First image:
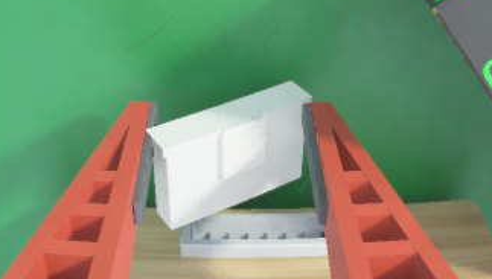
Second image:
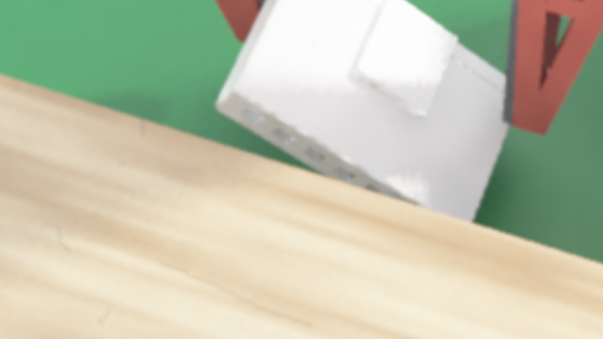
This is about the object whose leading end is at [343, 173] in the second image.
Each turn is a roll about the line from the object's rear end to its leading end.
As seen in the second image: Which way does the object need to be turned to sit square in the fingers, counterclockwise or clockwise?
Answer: counterclockwise

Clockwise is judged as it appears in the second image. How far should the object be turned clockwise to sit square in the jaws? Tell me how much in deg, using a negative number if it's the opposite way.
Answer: -31.8

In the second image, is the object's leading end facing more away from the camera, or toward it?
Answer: toward
